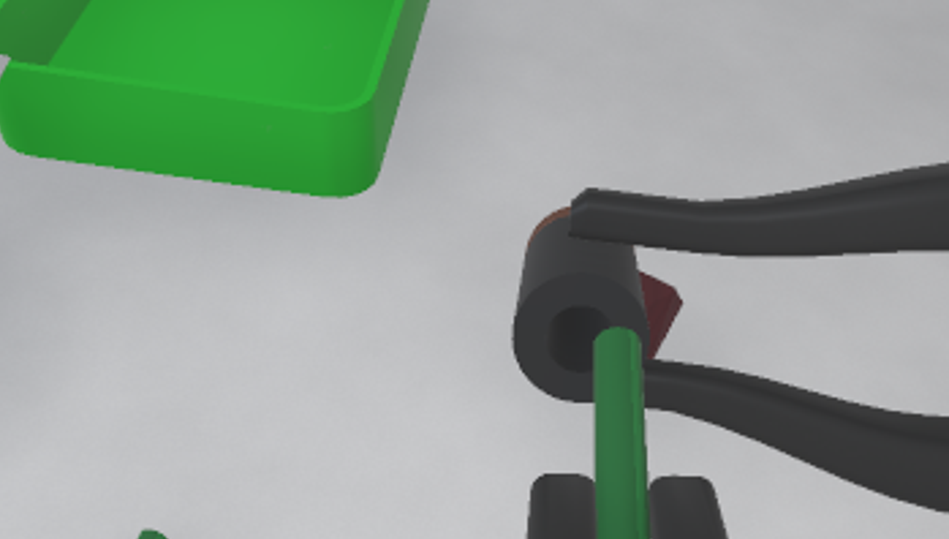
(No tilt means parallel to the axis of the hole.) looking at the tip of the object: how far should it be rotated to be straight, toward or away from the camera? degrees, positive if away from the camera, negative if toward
+21°

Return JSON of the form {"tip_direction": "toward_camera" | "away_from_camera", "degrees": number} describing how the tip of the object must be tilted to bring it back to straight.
{"tip_direction": "away_from_camera", "degrees": 21}

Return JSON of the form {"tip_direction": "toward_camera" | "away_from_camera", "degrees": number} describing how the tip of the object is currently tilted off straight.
{"tip_direction": "toward_camera", "degrees": 21}

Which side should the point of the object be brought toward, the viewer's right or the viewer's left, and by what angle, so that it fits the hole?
The viewer's left, 2°

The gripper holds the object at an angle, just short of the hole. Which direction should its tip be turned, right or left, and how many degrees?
Left, 2 degrees

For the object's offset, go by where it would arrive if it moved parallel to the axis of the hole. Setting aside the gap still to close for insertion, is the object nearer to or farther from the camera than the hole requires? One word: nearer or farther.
nearer

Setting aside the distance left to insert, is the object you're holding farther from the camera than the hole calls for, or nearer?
Nearer

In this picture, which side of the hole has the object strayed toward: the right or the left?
It has strayed toward the right.

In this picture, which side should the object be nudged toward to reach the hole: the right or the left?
It should be nudged toward the left.
